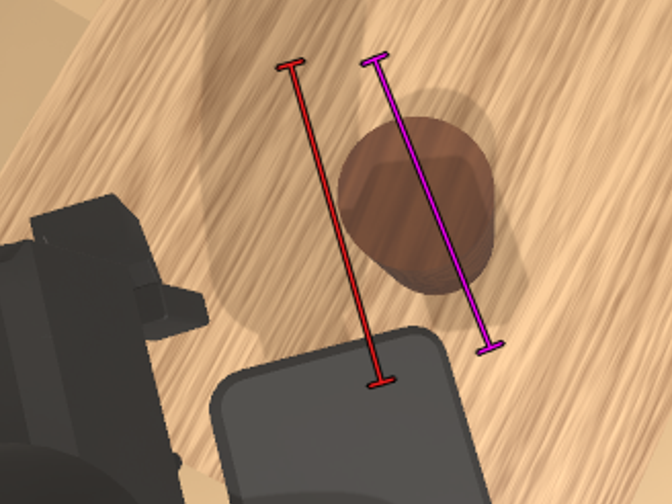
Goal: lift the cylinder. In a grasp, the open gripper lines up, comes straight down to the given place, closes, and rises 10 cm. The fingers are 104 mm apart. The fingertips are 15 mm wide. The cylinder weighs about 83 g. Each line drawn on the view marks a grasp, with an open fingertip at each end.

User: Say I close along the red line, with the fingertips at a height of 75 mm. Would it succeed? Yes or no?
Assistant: No
